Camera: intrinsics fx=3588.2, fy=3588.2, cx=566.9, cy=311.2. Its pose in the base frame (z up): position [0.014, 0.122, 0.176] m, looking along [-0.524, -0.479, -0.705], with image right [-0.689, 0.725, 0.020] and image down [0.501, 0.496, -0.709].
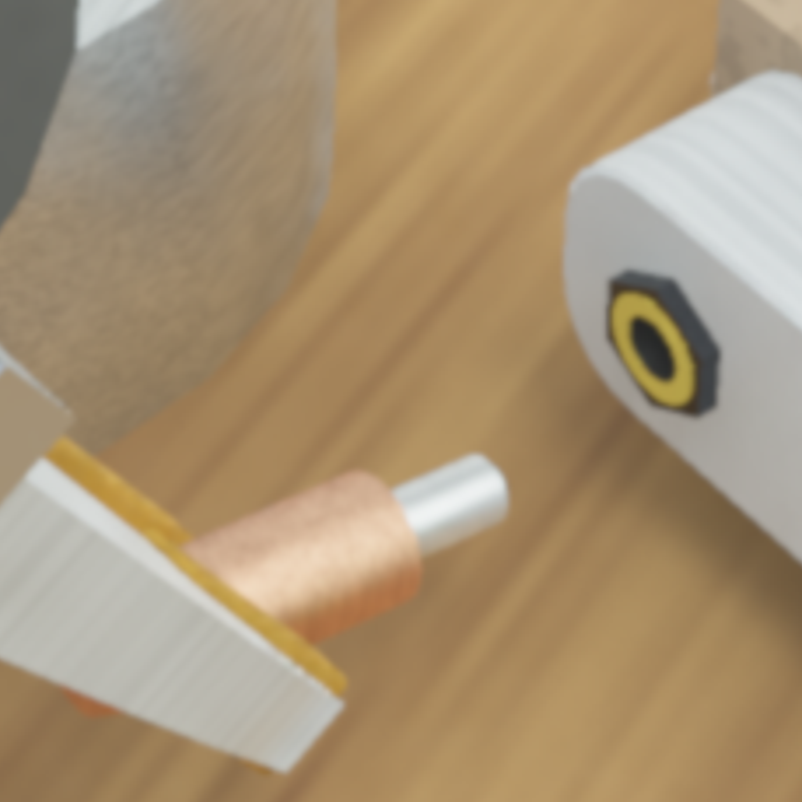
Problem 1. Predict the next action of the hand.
Tilt the held barrel plug's back end 5° toward the bottom of the picture and 8° further from the camera, pivoting on its tip. Move the held barrel plug 3 mm toward the top of the picture and 4 mm nearer to the camera. Then push it straight in.
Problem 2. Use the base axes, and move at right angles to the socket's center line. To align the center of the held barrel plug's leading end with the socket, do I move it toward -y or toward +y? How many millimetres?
0 mm
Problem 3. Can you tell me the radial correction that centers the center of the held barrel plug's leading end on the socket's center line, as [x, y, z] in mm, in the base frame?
[0.0, -0.1, 4.7]
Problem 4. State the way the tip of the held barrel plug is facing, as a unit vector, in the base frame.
[-0.98, 0.12, -0.16]
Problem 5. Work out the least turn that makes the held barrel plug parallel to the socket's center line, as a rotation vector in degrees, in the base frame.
[1, 9, 0]
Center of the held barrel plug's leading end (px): [492, 485]
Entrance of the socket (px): [652, 349]
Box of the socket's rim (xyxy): [628, 314, 677, 383]
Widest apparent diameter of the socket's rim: 76 px
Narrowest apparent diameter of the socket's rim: 36 px
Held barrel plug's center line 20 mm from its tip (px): [278, 581]
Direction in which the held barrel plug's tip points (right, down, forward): [0.76, -0.32, 0.57]
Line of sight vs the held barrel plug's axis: 57°
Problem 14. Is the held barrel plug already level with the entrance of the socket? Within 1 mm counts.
No
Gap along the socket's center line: 16 mm
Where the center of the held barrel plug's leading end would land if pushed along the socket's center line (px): [651, 392]
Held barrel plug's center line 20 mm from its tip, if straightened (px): [276, 611]
